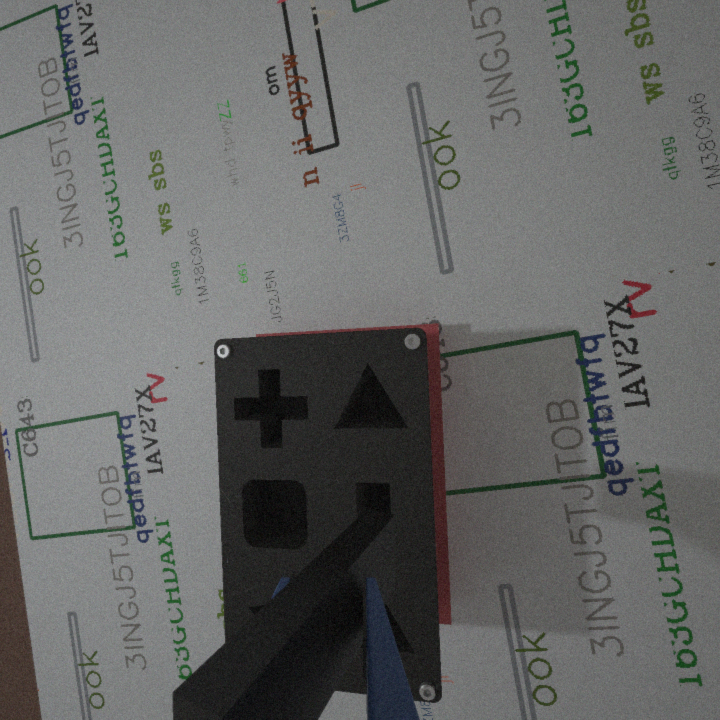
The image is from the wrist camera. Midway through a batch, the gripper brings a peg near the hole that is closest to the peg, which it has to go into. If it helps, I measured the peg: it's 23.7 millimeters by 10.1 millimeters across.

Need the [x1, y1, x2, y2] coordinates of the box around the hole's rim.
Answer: [356, 483, 392, 552]
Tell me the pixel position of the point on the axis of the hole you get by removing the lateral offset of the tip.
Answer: (363, 547)
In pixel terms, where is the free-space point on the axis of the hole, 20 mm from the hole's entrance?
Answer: (365, 541)
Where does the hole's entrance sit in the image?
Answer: (374, 517)
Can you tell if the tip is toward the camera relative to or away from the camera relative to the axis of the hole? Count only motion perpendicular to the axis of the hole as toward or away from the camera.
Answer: Toward
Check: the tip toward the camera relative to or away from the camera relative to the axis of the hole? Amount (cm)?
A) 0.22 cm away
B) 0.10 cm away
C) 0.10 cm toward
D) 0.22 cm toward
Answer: D
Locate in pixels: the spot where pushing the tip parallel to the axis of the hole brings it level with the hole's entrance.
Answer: (388, 517)
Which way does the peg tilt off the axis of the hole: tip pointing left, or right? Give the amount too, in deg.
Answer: Right, 14°
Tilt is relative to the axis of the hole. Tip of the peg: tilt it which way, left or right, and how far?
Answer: 14° to the left
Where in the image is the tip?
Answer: (381, 547)
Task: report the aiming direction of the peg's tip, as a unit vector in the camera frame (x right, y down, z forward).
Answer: [0.42, -0.02, 0.91]
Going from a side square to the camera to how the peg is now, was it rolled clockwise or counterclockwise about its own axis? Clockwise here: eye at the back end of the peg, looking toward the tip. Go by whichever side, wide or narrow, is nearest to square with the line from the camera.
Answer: Counterclockwise
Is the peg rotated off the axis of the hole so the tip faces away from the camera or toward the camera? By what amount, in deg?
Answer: Toward, 5°
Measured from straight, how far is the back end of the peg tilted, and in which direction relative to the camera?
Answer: 5°, away from the camera
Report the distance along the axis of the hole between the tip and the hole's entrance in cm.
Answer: 2.39 cm
